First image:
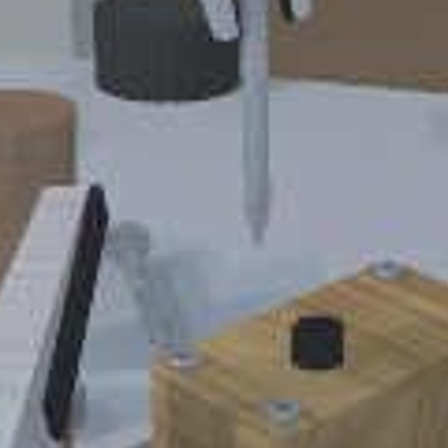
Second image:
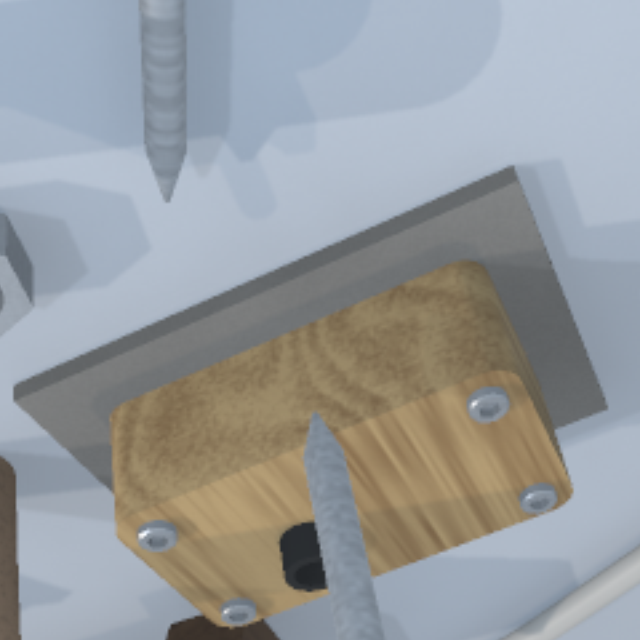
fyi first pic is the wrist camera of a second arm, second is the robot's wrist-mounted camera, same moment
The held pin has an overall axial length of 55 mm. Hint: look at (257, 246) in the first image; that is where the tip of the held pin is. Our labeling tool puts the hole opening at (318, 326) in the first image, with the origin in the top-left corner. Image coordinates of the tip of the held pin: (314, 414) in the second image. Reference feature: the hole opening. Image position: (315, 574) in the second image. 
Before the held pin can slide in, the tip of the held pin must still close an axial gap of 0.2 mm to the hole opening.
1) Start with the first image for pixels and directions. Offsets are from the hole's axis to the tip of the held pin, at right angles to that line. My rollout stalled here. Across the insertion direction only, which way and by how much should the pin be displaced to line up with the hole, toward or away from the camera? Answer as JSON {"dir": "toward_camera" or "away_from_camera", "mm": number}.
{"dir": "toward_camera", "mm": 34.2}

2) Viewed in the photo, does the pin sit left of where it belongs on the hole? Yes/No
Yes

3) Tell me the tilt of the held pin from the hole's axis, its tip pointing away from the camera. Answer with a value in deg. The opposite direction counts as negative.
-4.8

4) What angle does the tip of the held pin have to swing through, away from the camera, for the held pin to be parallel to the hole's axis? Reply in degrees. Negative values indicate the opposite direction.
4.8

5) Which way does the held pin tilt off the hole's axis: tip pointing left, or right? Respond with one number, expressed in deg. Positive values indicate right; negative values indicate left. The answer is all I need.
1.0

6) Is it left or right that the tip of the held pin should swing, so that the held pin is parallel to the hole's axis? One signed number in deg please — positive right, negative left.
-1.0
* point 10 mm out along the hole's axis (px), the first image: (319, 274)
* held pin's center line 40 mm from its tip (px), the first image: (254, 47)
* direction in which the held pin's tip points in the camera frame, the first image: [-0.01, 0.98, 0.21]
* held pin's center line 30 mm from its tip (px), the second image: (352, 597)
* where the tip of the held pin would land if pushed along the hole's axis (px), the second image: (314, 412)
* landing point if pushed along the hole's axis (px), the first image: (257, 247)
